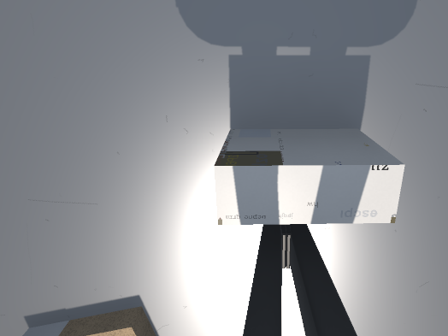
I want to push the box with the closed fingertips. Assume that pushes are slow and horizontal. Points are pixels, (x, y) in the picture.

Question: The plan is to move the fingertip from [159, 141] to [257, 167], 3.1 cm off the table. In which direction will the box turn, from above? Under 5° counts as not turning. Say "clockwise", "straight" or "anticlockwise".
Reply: straight
